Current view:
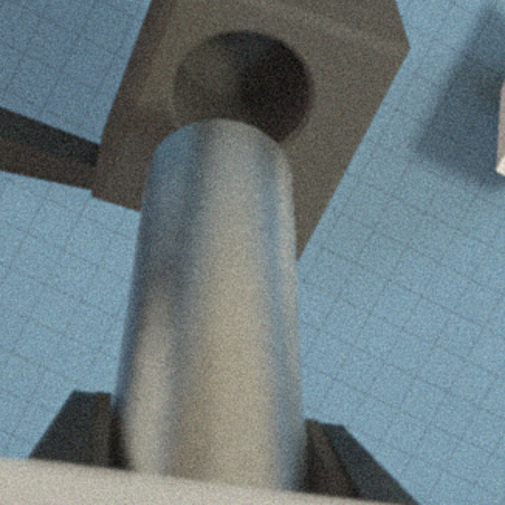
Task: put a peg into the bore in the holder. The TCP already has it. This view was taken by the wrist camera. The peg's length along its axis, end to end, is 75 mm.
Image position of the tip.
(218, 183)

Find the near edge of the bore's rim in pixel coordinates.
(240, 33)

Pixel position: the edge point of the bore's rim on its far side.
(241, 156)

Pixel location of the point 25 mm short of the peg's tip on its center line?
(213, 285)

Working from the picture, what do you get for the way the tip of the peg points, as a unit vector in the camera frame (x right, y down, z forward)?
[0.05, -0.57, 0.82]

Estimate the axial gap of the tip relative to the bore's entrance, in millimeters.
18.0

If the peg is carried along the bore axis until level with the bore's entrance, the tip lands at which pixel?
(218, 123)

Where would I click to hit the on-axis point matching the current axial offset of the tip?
(242, 155)

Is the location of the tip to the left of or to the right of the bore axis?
Left

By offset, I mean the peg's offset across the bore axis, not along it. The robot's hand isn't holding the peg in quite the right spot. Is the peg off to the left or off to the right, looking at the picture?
It's off to the left.

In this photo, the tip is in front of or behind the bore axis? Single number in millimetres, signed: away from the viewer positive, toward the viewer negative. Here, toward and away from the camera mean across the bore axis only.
4.8

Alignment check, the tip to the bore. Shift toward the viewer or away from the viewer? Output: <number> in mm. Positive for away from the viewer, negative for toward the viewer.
-4.8

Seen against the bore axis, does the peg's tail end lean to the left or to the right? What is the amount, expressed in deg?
1° left

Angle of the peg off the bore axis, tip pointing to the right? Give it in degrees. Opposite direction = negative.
1
